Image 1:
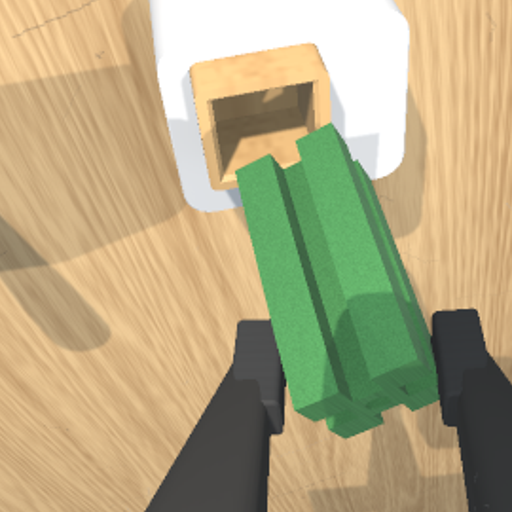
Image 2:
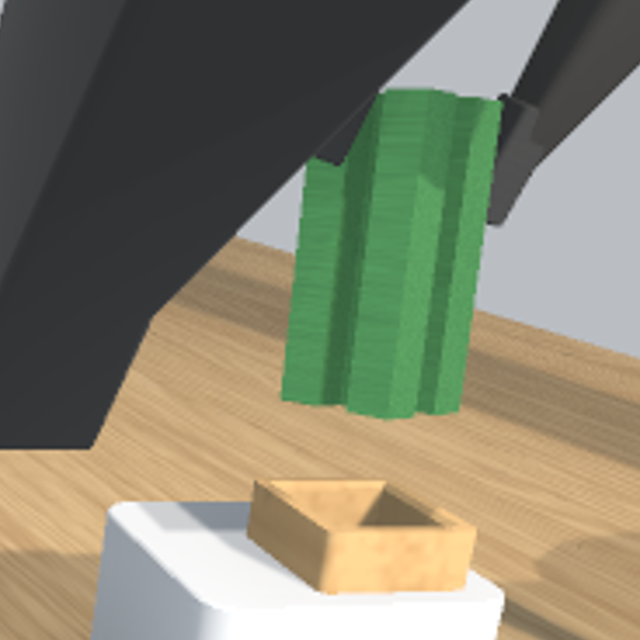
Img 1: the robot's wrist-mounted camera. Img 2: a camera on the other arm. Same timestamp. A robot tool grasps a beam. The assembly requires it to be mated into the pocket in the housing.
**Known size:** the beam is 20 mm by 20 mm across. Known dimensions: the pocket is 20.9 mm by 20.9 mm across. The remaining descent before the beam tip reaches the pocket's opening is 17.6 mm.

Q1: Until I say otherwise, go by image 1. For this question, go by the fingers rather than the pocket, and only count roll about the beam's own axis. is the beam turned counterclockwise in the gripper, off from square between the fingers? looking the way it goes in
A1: yes
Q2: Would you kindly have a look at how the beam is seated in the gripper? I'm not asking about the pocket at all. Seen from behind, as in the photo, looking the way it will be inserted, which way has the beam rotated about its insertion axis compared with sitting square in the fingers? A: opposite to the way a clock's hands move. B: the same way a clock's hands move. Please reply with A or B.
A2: A
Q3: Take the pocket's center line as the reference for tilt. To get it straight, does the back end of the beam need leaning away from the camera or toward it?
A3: Toward the camera
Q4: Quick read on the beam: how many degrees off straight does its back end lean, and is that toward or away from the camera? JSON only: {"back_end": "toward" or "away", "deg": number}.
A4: {"back_end": "away", "deg": 6}
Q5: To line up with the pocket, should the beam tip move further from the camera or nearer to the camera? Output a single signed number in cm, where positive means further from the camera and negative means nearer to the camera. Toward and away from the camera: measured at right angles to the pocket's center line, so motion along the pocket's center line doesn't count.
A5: 0.2
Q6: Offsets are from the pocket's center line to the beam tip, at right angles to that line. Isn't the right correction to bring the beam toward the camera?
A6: No
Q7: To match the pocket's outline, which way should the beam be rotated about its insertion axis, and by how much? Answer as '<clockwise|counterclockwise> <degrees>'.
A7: clockwise 24
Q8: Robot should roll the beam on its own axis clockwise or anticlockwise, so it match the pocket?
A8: clockwise
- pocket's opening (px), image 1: [267, 133]
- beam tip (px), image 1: [305, 175]
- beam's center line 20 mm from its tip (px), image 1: [332, 260]
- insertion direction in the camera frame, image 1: [-0.27, -0.64, 0.72]
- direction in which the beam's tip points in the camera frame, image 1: [-0.27, -0.72, 0.64]
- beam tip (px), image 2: [369, 406]
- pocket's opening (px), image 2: [362, 503]
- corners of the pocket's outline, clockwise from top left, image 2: [277, 483], [383, 483], [452, 524], [339, 525]
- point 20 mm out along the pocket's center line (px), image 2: [385, 387]
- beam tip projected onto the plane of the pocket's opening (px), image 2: [349, 509]
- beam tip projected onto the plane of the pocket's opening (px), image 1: [286, 118]
